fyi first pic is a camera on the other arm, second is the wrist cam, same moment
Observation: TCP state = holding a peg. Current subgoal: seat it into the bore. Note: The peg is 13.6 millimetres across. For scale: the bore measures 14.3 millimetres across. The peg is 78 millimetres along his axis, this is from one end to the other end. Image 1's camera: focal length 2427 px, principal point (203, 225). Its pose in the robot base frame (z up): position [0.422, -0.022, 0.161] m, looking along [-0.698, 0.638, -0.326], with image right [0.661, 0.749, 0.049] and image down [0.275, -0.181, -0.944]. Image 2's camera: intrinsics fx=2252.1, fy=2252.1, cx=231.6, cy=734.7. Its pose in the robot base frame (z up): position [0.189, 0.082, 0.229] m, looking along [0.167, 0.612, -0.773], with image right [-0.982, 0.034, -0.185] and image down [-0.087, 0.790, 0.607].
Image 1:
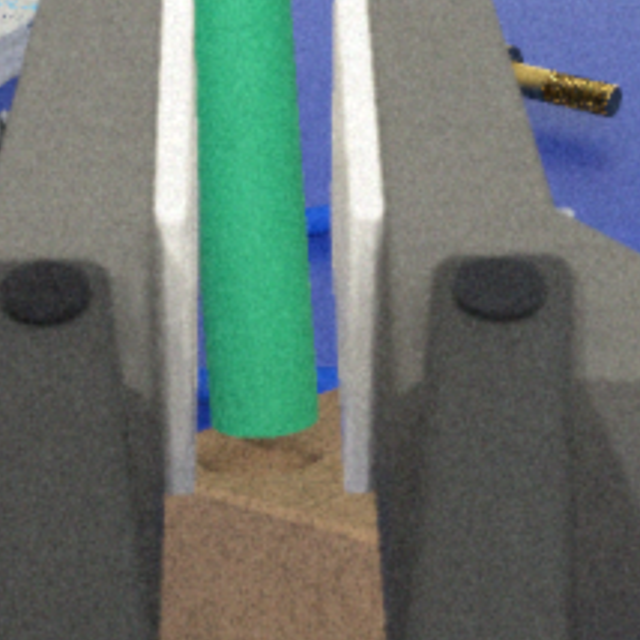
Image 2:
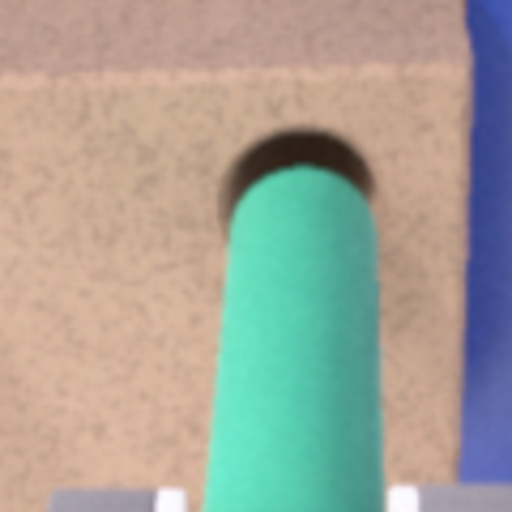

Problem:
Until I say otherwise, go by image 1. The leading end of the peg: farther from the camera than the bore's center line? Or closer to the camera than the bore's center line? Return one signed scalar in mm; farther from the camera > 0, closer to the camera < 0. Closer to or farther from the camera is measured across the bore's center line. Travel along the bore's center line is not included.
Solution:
0.8
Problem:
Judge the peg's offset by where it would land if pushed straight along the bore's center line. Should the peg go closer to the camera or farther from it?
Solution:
Closer
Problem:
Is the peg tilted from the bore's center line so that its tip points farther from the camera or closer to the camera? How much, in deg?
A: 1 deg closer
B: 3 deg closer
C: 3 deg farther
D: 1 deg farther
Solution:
C
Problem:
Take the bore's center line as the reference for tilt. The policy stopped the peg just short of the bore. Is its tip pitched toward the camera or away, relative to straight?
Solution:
Its tip is pitched away from the camera.
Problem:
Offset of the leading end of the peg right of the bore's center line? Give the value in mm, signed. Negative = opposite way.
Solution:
0.9
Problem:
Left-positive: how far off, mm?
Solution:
-0.9 mm
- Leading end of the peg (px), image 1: (265, 419)
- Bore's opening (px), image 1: (260, 456)
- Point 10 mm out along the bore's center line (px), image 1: (255, 378)
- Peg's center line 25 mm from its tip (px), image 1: (251, 226)
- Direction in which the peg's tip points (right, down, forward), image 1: [0.08, 0.97, 0.24]
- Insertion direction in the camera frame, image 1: [0.07, 0.98, 0.20]
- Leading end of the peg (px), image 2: (303, 239)
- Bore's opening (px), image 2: (302, 206)
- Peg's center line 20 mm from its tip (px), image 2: (300, 334)
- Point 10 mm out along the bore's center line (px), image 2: (304, 253)
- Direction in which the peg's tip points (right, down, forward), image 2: [0.04, -0.58, 0.81]
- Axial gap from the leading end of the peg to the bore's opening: 4.4 mm
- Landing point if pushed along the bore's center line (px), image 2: (302, 218)
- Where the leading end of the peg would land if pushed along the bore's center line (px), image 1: (267, 453)
